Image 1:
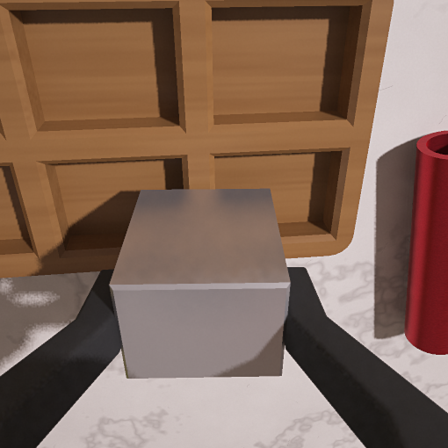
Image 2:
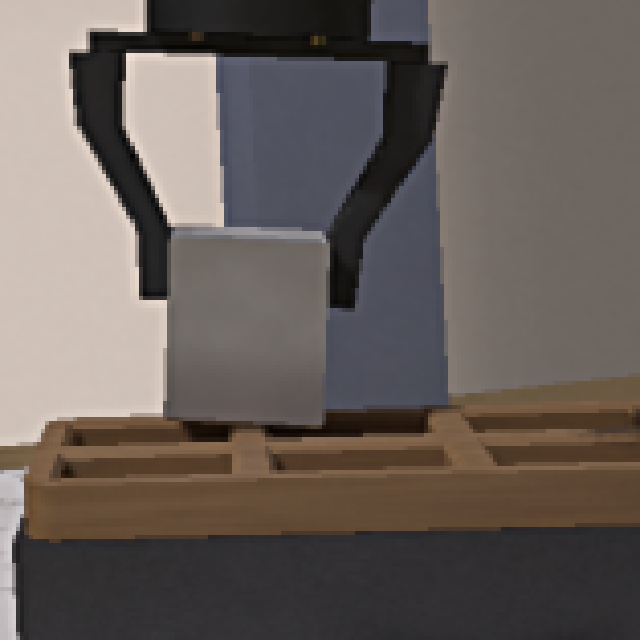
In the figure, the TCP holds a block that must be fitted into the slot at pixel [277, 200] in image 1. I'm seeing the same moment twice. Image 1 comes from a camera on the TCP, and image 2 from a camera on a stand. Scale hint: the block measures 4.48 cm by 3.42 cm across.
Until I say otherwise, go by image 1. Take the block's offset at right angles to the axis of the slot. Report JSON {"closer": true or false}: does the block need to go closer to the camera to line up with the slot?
{"closer": true}
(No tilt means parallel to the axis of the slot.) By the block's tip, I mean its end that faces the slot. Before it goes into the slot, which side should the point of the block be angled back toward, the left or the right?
It should be angled back toward the left.
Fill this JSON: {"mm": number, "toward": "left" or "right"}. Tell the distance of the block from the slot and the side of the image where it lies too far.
{"mm": 27.9, "toward": "left"}
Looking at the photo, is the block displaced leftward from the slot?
Yes
